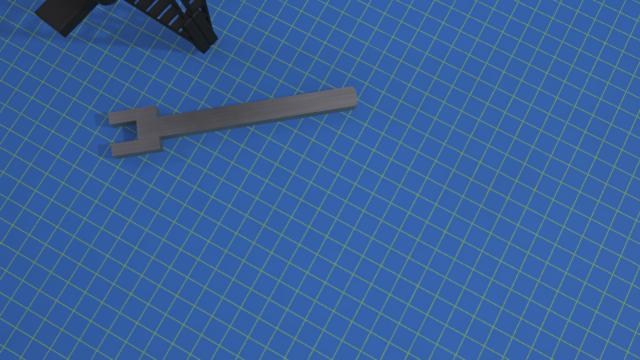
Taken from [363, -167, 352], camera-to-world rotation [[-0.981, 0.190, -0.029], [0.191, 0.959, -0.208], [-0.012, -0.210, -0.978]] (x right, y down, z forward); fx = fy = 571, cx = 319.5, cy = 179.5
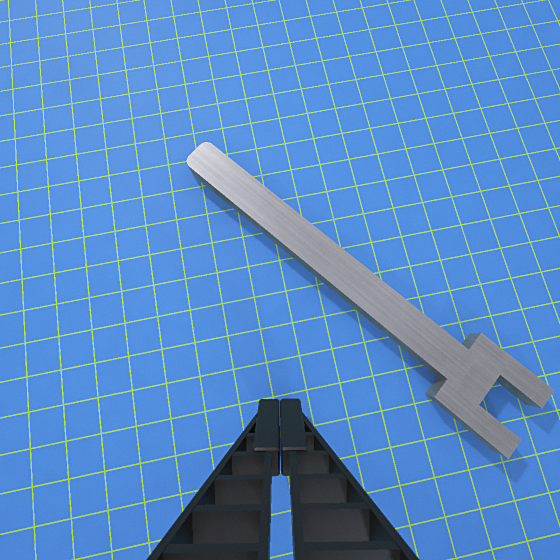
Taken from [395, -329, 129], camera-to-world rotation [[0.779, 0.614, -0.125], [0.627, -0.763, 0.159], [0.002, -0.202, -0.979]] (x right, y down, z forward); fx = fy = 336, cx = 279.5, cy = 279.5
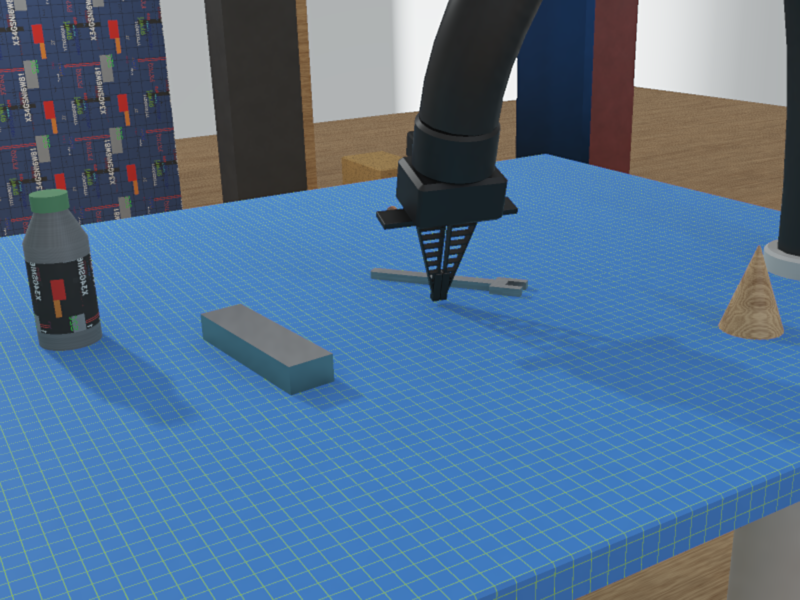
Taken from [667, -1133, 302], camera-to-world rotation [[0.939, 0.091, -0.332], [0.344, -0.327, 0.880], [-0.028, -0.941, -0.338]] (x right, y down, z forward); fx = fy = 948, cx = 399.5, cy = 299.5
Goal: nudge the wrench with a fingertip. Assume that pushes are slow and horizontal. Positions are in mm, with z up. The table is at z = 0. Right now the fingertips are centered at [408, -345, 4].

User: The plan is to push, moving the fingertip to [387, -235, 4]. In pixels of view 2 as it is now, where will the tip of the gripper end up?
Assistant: [407, 154]

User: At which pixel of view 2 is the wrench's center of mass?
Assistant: [362, 290]

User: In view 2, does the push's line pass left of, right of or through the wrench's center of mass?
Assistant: Left of it

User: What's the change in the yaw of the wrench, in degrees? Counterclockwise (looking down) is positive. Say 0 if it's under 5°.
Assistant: -34
